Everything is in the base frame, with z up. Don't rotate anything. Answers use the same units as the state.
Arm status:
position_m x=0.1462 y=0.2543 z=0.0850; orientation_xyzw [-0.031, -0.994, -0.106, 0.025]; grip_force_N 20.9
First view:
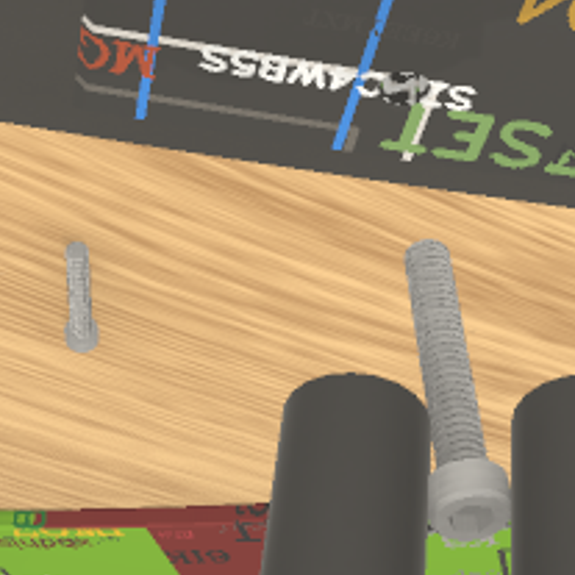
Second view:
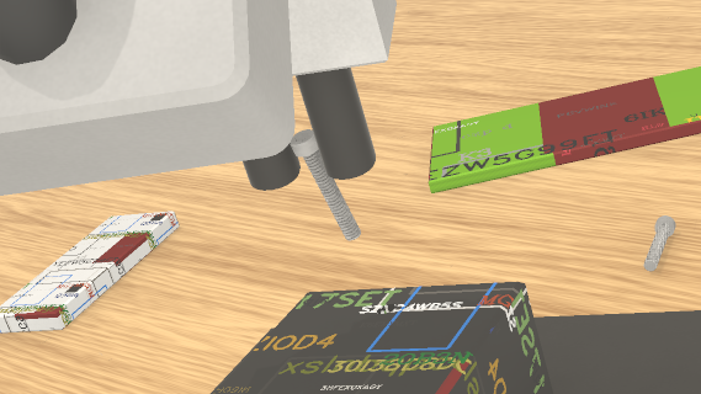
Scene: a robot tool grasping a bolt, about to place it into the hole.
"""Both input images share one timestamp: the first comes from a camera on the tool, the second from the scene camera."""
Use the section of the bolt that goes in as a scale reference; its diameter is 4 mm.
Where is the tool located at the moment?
x=0.1462 y=0.2543 z=0.0850
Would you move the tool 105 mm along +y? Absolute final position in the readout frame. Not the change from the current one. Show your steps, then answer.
Now at x=0.1462 y=0.2543 z=0.0850
Move by x=0.0000 y=0.1050 z=0.0000
x: 0.1462 + 0.0000 = 0.1462
y: 0.2543 + 0.1050 = 0.3593
z: 0.0850 + 0.0000 = 0.0850
Final answer: x=0.1462 y=0.3593 z=0.0850
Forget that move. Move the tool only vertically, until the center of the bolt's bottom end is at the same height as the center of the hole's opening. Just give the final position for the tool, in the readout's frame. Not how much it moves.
x=0.1462 y=0.2543 z=0.0643
